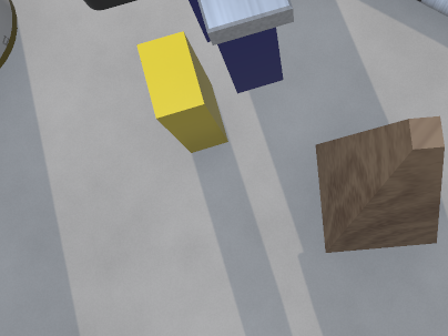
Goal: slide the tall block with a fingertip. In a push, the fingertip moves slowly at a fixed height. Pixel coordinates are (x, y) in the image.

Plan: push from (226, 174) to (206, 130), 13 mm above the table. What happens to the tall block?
It slides along with almost no turn.
